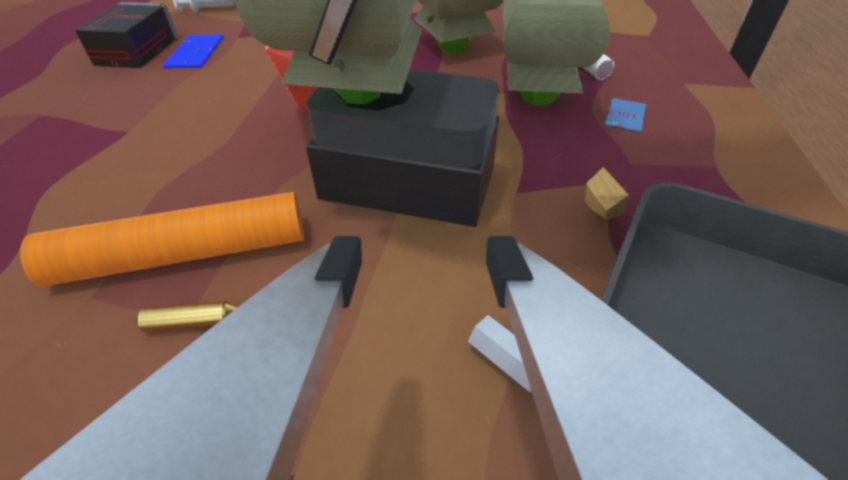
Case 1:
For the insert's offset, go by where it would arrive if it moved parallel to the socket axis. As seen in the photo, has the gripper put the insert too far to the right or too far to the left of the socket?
It has put it too far to the left.
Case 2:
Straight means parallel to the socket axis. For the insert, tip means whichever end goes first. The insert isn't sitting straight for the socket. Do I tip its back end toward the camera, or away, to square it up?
Away
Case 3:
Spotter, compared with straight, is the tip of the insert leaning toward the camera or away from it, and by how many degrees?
Away from the camera, 9.0°
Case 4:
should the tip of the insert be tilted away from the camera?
no
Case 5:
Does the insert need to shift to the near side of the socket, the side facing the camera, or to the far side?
far
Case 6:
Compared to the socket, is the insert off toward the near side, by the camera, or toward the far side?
Toward the near side, 2 mm.
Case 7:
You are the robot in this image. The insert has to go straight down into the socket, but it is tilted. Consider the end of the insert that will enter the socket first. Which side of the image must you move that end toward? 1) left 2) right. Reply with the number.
1
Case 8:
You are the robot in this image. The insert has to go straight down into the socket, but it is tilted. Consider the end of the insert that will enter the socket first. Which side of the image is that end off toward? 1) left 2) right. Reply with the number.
2
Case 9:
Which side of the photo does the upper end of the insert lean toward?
The left.
